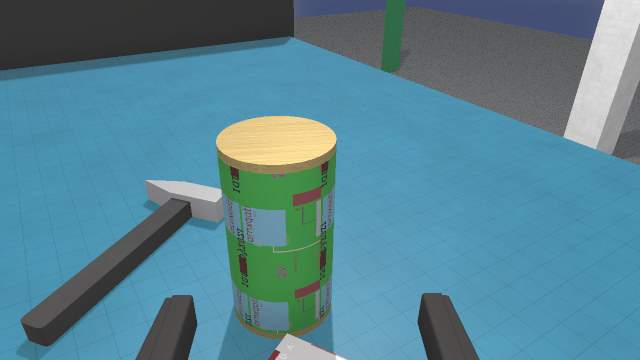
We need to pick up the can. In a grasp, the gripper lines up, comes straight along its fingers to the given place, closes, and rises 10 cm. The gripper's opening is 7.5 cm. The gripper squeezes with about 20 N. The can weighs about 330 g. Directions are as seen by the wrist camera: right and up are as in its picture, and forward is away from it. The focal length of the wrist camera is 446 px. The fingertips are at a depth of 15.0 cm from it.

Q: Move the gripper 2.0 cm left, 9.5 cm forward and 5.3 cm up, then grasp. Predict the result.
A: It's held firmly, and lifts cleanly.

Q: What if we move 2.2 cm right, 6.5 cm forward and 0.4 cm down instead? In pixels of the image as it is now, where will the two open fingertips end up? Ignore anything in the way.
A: [278, 277] and [434, 276]
